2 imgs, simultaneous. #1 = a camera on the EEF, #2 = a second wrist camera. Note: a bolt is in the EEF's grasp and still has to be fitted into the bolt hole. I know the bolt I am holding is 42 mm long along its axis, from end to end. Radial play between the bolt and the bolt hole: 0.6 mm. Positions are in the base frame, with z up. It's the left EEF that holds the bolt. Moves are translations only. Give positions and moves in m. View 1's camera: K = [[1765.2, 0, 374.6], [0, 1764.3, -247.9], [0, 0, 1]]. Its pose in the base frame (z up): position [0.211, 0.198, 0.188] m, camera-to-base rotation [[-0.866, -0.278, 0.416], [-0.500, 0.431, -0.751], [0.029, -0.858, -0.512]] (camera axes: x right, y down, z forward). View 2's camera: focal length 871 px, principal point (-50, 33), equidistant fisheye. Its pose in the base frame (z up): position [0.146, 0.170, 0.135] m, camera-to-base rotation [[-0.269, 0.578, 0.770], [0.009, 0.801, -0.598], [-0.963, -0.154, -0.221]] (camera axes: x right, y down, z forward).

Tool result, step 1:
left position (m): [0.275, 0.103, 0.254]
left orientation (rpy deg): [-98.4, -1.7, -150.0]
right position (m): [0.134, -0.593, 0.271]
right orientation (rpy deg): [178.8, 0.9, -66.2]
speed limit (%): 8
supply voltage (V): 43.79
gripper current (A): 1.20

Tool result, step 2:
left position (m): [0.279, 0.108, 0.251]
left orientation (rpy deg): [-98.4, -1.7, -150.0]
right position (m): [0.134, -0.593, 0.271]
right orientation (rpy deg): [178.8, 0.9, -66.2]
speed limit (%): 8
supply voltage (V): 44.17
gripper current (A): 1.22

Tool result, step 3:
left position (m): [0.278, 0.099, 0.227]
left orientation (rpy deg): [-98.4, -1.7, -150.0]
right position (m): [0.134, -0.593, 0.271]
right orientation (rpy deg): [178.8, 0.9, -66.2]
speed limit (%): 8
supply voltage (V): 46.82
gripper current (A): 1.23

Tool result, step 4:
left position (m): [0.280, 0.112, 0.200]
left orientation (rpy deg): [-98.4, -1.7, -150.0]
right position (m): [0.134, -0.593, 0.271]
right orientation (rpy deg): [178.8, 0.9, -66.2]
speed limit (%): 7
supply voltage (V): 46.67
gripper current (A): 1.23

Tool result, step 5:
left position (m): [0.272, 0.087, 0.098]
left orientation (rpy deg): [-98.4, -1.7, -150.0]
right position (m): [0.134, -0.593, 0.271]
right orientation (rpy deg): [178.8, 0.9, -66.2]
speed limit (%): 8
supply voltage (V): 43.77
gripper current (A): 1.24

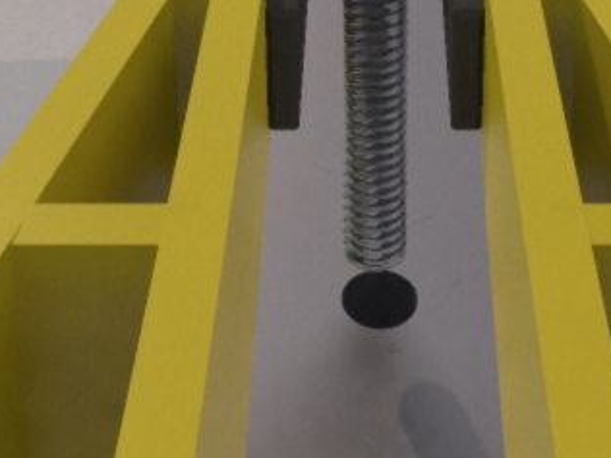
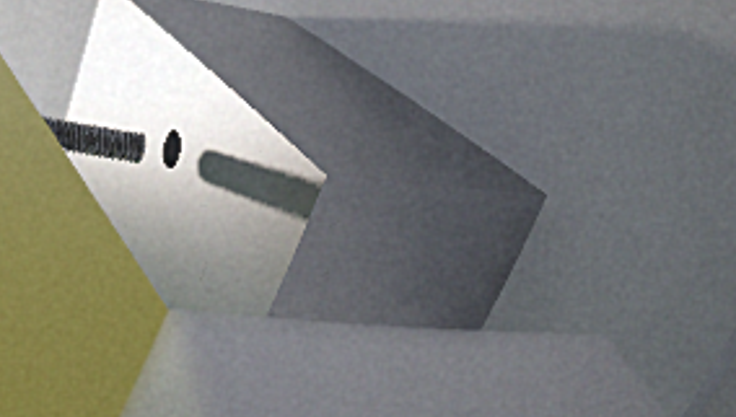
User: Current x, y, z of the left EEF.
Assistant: [0.272, 0.087, 0.098]
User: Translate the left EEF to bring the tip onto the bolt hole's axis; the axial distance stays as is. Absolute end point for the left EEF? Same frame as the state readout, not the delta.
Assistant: [0.271, 0.087, 0.098]
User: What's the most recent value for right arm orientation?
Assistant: [178.8, 0.9, -66.2]
